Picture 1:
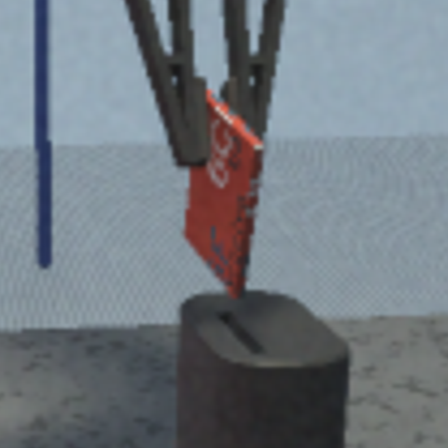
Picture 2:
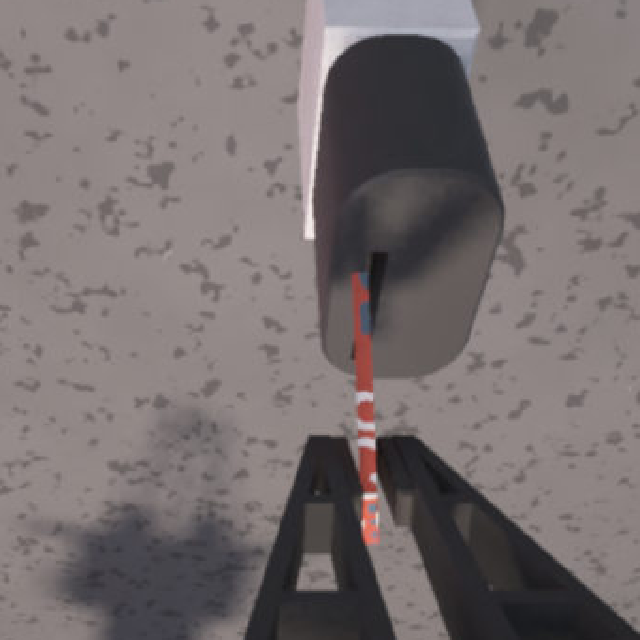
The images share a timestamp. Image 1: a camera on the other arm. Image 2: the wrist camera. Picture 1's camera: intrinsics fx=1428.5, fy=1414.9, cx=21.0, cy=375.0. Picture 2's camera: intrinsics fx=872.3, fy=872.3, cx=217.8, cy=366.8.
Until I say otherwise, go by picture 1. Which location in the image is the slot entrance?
[240, 332]
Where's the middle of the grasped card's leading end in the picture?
[212, 266]
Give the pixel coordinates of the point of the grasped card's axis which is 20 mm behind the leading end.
[223, 175]
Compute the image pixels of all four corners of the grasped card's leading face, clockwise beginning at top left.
[183, 236], [193, 235], [244, 298], [234, 299]
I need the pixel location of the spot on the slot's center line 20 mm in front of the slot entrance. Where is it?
[244, 230]
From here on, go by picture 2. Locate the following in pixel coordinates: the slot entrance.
[368, 309]
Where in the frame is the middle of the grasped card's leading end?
[362, 313]
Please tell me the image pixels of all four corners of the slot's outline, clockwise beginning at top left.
[368, 251], [388, 252], [368, 359], [350, 359]
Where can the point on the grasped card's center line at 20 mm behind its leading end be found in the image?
[367, 439]
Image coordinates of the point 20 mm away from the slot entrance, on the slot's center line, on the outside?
[379, 403]
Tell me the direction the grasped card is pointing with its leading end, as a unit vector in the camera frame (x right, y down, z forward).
[0.03, -0.91, 0.42]
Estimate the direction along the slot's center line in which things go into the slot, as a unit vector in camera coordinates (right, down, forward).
[0.03, -0.75, 0.66]
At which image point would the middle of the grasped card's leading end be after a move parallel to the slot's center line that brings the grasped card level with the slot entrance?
[357, 265]
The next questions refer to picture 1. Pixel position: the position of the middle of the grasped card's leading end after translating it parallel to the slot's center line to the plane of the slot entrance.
[211, 318]
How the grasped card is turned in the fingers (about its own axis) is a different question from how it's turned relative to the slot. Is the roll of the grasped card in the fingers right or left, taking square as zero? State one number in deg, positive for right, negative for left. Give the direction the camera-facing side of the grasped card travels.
10
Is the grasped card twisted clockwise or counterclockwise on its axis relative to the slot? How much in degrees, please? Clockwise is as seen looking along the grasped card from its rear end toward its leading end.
counterclockwise, 10°
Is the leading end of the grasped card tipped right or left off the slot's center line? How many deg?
left, 4°
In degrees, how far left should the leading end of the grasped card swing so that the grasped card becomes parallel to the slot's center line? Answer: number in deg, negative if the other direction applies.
-4
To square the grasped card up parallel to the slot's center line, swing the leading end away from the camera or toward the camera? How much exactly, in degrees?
toward, 16°
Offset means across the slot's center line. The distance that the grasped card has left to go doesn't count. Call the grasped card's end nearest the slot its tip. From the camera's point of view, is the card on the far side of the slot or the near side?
The far side
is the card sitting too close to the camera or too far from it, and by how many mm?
too far from the camera, 8.3 mm
